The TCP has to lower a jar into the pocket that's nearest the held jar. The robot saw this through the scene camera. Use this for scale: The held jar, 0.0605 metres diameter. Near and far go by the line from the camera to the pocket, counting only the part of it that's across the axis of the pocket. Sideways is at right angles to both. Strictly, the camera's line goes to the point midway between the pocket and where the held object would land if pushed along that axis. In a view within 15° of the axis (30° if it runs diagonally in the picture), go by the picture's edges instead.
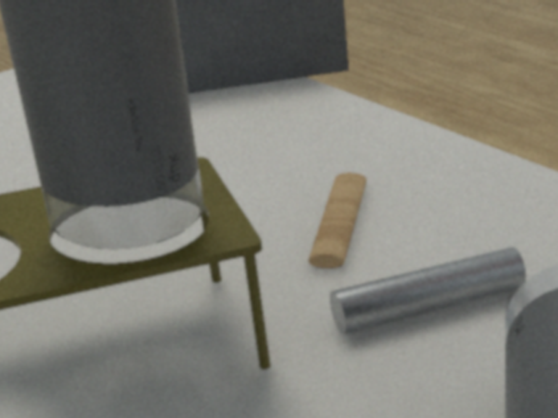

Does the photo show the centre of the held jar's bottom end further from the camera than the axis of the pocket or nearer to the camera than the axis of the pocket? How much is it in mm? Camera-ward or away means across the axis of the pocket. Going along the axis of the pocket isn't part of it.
0.0 mm
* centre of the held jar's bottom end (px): (128, 215)
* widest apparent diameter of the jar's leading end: 144 px
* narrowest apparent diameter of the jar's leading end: 63 px
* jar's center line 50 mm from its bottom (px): (106, 98)
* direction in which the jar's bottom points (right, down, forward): [-0.03, 0.81, 0.59]
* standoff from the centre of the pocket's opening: 3.7 mm
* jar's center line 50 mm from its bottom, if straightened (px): (103, 98)
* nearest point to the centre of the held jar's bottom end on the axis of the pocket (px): (128, 215)
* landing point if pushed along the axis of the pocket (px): (130, 223)
